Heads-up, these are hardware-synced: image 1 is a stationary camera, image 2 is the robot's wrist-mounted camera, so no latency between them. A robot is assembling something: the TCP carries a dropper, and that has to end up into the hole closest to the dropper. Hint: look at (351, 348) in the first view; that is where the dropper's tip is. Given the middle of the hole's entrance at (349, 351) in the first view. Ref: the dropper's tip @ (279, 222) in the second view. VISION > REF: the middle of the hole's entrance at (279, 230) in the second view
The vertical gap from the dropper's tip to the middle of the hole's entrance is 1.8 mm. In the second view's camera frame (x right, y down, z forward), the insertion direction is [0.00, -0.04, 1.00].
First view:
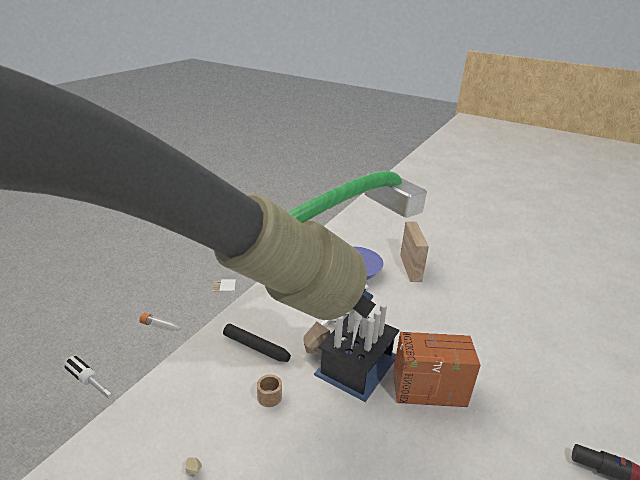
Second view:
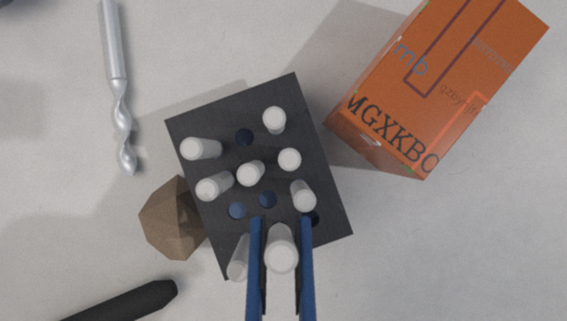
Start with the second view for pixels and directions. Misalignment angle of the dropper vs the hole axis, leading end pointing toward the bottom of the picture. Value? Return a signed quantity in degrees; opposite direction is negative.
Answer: 5.8
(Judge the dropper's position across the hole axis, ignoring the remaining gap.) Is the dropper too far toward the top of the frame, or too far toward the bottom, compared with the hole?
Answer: Too far toward the top
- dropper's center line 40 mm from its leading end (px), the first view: (357, 319)
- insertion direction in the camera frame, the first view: [-0.04, 0.86, 0.51]
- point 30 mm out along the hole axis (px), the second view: (278, 247)
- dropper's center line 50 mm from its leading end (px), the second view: (280, 238)
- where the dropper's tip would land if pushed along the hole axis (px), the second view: (279, 222)
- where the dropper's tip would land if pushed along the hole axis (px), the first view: (351, 349)
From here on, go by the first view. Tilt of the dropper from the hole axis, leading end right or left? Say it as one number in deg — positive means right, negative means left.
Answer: -4.6
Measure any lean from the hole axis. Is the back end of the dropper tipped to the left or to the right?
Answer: right
